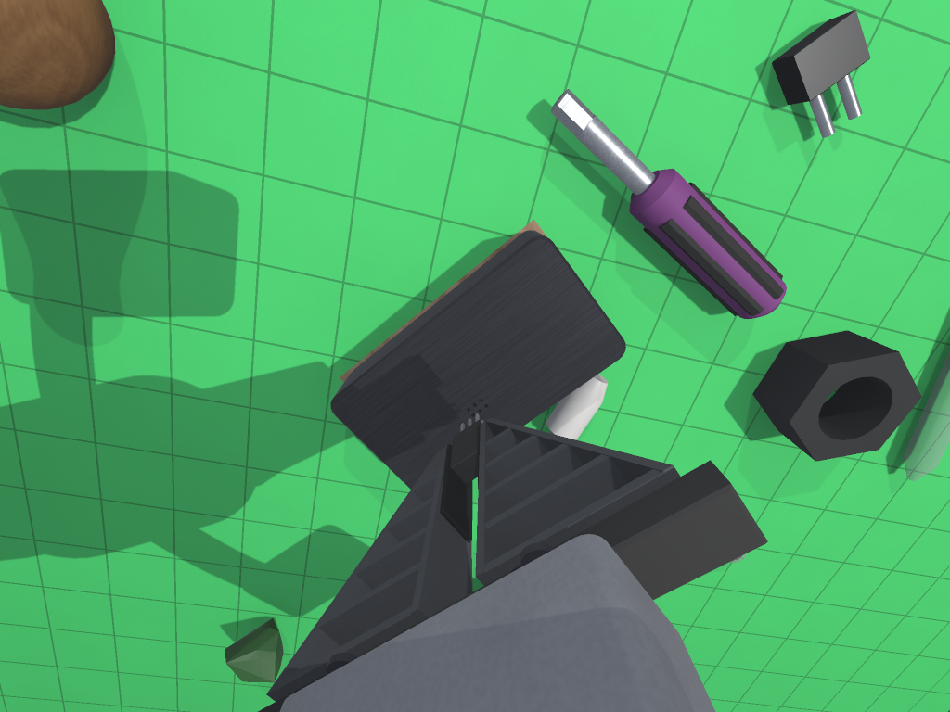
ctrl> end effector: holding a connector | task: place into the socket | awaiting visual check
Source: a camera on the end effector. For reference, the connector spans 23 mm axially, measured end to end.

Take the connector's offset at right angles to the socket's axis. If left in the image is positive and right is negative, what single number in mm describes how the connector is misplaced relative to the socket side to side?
+1.3 mm
